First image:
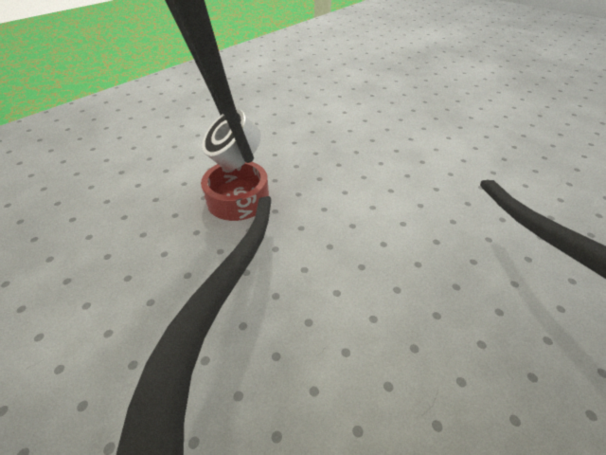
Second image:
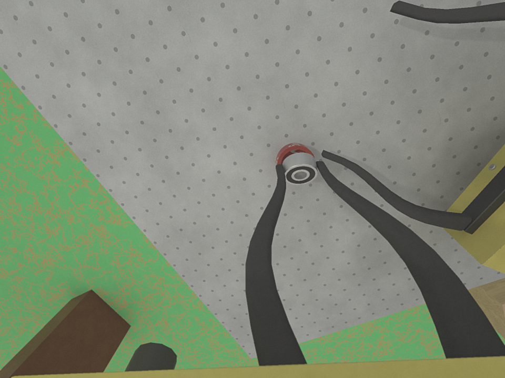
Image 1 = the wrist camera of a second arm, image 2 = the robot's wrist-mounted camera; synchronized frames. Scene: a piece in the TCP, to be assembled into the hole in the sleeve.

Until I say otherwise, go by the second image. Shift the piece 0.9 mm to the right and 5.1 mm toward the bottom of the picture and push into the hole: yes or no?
No. Swing the piece's tail end 35 degrees toward the top of the picture, pivoting on its leading end. Then make that move, and slide it straight in.
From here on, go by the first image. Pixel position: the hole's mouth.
(234, 178)
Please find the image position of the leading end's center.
(239, 146)
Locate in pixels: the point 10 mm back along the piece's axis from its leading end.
(224, 133)
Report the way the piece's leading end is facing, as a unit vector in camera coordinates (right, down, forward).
[0.52, 0.42, 0.74]
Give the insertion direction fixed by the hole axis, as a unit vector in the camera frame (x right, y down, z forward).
[0.00, 0.69, 0.72]
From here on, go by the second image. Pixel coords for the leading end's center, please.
(298, 163)
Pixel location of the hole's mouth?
(296, 164)
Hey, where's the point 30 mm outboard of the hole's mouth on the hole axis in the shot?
(302, 175)
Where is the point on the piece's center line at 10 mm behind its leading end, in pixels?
(300, 173)
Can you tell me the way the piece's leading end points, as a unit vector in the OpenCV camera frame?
[0.00, -0.82, 0.57]
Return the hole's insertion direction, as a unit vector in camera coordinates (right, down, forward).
[0.03, -0.36, 0.93]
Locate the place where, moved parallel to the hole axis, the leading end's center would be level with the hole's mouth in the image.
(295, 158)
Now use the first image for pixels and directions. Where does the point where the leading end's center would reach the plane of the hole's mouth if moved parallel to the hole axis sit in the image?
(243, 175)
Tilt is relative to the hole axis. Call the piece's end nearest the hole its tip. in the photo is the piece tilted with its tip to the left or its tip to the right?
right
